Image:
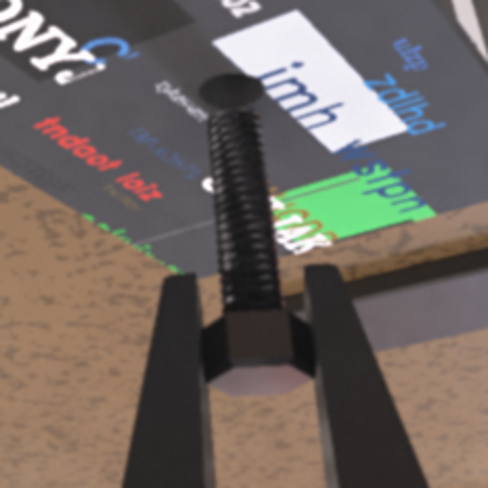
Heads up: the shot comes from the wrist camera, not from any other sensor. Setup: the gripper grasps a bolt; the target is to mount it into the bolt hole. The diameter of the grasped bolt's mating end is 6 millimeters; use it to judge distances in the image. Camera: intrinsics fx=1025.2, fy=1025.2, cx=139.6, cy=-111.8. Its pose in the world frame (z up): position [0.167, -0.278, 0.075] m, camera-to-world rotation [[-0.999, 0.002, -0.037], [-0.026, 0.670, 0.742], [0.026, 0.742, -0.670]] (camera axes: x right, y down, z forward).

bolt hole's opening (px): (231, 90)
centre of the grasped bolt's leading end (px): (234, 118)
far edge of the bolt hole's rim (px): (233, 107)
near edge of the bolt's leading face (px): (233, 104)
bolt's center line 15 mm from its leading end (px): (248, 259)
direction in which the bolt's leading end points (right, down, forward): [-0.03, -0.74, 0.67]
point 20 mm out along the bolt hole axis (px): (251, 284)
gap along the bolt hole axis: 1.3 mm
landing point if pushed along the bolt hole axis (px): (233, 107)
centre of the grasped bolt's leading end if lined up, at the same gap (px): (233, 101)

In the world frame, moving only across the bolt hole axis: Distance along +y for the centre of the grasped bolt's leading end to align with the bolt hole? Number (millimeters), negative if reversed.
-3.5

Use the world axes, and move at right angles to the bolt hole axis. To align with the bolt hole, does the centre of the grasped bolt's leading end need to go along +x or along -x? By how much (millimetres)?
+x, 0.5 mm

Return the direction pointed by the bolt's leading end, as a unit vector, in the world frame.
[0.00, 0.00, -1.00]

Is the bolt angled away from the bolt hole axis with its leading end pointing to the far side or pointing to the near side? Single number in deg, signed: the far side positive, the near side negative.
0

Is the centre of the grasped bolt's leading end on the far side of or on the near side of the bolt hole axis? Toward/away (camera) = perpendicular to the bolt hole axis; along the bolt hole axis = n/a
far side

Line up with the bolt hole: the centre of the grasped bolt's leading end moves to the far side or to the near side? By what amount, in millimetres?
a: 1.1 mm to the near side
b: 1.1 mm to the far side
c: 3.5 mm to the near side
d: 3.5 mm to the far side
c

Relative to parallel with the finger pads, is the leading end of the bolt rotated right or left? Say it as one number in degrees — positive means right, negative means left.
0

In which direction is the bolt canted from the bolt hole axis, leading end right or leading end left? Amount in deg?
0°

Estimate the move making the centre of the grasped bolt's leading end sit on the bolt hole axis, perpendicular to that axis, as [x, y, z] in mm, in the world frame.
[0.5, -3.5, 0.0]
